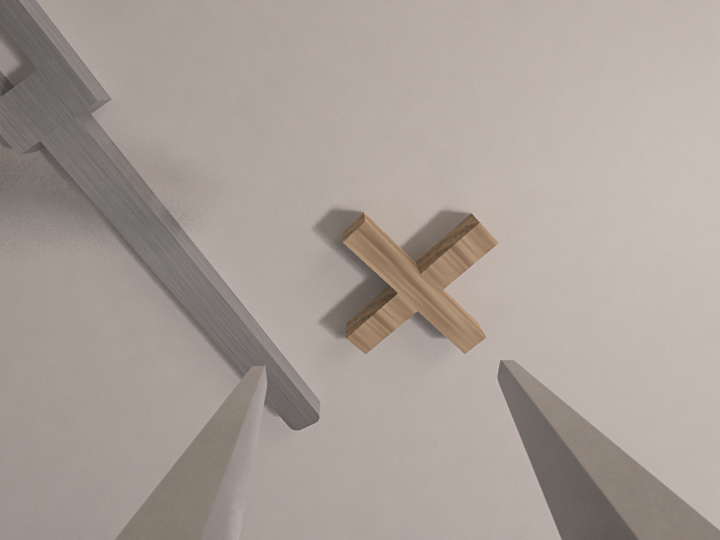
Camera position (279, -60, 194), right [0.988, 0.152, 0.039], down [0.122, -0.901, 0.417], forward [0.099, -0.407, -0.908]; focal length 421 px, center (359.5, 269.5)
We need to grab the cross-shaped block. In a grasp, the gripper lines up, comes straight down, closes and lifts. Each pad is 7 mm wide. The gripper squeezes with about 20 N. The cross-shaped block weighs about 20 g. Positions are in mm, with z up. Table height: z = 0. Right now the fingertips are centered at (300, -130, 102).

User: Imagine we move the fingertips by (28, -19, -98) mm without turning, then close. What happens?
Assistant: It's held firmly, and lifts cleanly.

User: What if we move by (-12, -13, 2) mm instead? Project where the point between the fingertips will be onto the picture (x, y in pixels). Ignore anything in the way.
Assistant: (334, 411)

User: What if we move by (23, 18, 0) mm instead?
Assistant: (483, 325)

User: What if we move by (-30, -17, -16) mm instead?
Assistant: (276, 373)

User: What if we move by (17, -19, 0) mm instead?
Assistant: (429, 430)

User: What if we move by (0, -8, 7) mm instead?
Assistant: (380, 412)

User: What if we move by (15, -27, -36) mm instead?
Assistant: (400, 372)

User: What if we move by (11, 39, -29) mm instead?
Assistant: (434, 209)
